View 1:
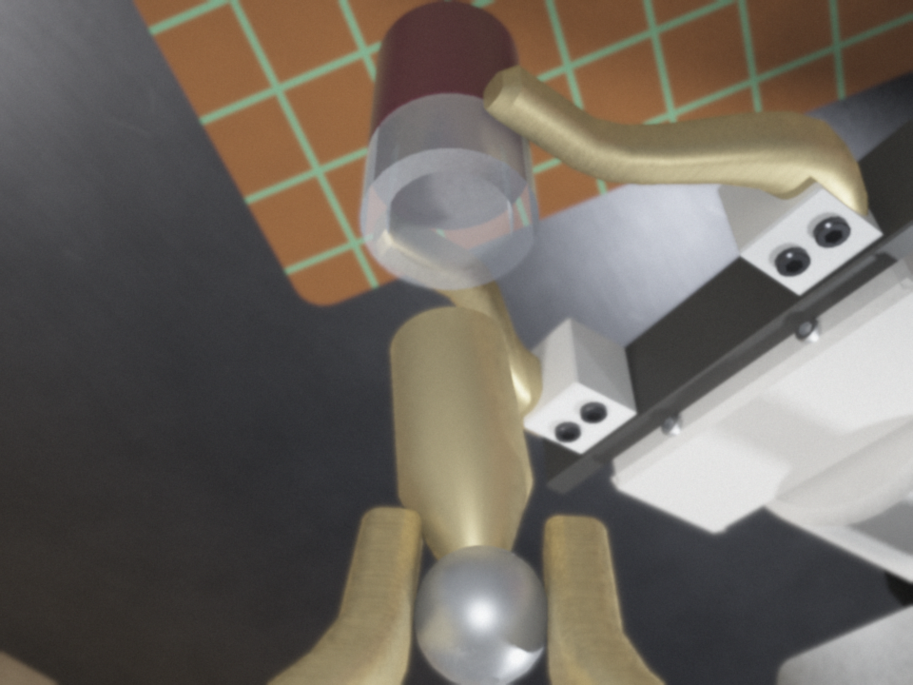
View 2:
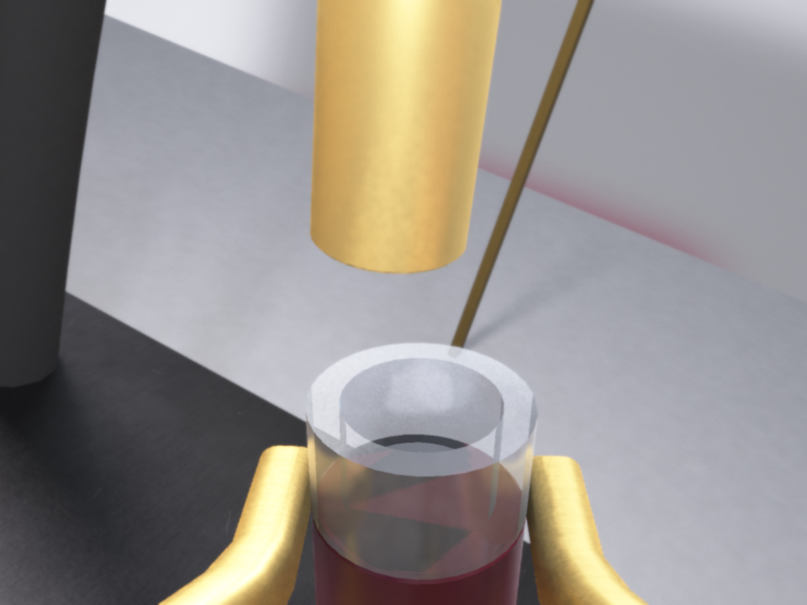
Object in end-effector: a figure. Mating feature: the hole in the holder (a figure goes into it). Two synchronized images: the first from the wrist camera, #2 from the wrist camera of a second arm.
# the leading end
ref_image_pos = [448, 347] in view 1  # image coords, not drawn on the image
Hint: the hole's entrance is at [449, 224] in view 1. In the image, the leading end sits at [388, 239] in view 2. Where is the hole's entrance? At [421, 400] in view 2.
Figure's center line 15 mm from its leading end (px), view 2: [400, 100]
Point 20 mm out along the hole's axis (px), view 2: [426, 251]

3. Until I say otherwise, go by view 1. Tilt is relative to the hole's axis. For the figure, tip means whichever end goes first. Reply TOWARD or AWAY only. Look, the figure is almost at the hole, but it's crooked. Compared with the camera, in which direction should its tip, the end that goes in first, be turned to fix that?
TOWARD

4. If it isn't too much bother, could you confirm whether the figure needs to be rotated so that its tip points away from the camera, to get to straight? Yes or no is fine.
No
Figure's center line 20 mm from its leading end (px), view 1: [461, 456]

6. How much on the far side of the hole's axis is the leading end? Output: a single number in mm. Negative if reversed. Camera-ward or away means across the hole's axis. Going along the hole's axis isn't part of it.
4.7

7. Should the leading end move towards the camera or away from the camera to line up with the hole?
Towards

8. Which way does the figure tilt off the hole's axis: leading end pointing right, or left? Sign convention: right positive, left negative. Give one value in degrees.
-5

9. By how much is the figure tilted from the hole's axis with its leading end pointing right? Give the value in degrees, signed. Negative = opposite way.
-5
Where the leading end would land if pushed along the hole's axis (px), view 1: [447, 247]
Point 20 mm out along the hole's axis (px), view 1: [450, 312]
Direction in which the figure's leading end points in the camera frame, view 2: [-0.09, 0.86, 0.49]
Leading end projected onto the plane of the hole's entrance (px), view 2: [387, 410]
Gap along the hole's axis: 22.3 mm
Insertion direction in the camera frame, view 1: [-0.01, -0.73, 0.69]

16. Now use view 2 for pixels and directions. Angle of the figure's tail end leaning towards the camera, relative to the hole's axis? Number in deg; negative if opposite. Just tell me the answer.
3

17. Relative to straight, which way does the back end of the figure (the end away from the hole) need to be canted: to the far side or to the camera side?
Far side

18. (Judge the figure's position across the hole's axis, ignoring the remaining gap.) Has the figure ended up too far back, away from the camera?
No

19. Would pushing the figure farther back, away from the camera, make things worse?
No
